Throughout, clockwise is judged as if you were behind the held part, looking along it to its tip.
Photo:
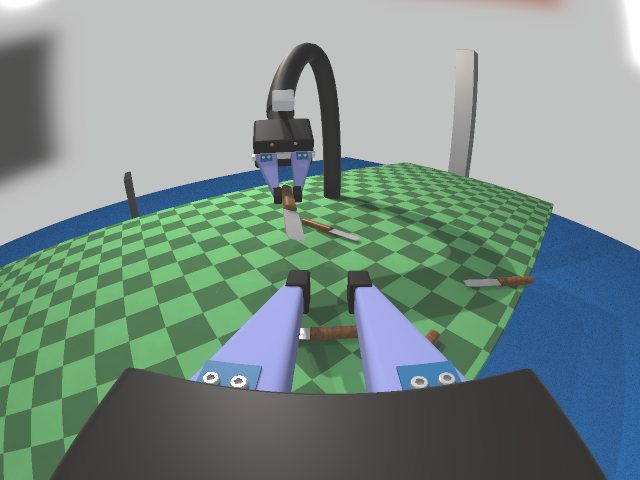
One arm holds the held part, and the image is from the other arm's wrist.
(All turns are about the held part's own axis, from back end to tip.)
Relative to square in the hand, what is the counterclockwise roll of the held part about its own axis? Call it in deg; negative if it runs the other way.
19
